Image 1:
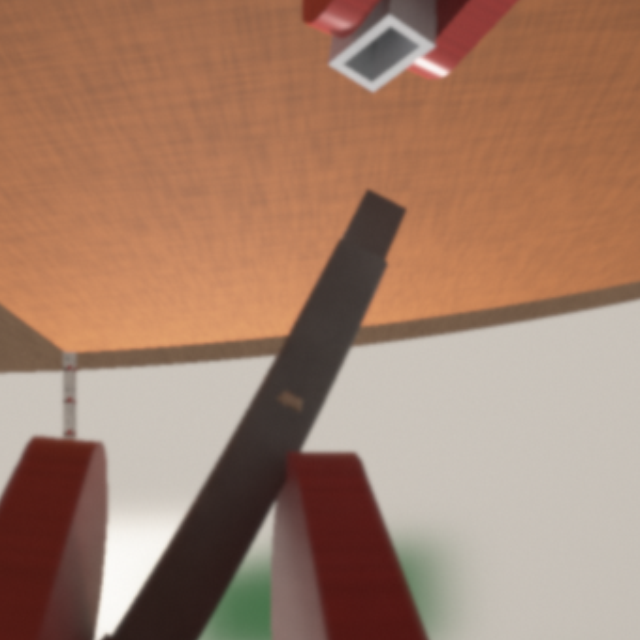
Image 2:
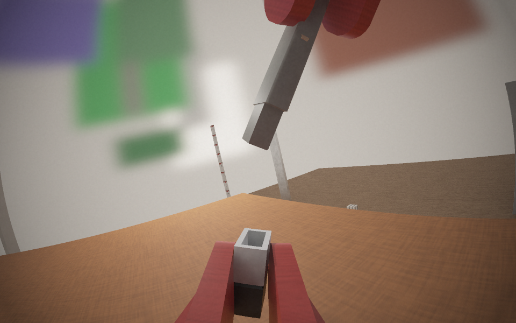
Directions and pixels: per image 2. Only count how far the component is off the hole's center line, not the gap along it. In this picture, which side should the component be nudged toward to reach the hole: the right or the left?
It should be nudged toward the right.
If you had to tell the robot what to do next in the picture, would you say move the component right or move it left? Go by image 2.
I'd say move it right.
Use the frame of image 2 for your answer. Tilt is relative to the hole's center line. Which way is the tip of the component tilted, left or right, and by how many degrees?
Left, 18 degrees
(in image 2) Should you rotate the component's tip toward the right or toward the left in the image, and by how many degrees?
Toward the right, 18°
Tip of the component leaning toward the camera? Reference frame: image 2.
No
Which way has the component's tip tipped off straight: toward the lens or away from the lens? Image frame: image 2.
Away from the lens, by 4°.
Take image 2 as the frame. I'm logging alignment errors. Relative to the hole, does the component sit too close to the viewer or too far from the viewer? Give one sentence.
It sits too far from the viewer.
